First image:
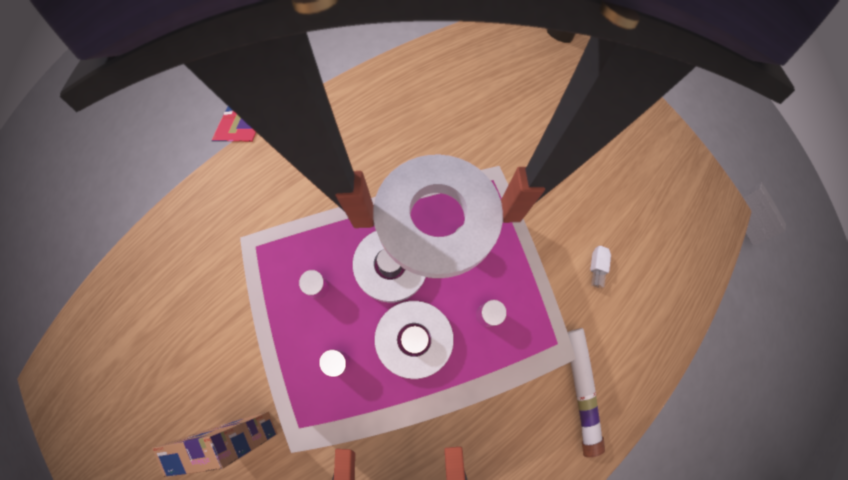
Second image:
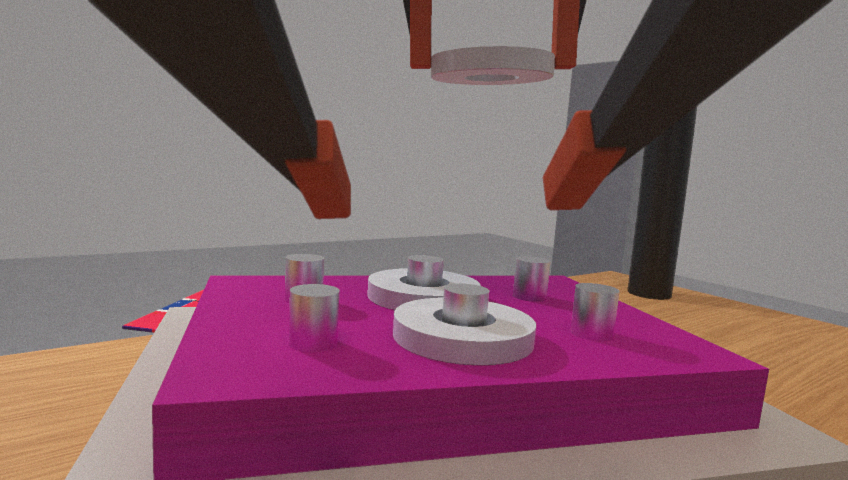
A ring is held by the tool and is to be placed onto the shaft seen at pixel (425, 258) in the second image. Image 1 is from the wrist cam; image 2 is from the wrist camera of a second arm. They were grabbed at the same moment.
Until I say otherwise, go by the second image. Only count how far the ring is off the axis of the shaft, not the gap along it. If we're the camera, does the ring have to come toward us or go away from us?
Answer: away from us

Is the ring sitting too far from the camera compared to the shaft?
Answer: No

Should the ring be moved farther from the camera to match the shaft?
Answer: Yes

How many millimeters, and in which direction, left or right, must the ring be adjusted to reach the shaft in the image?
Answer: 19.4 mm, left

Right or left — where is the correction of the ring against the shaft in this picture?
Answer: Left

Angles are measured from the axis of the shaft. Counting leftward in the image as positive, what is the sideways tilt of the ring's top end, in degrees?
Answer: 3.4°

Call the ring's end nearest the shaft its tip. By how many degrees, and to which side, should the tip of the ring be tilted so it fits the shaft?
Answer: 3.4° to the left

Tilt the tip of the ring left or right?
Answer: Left
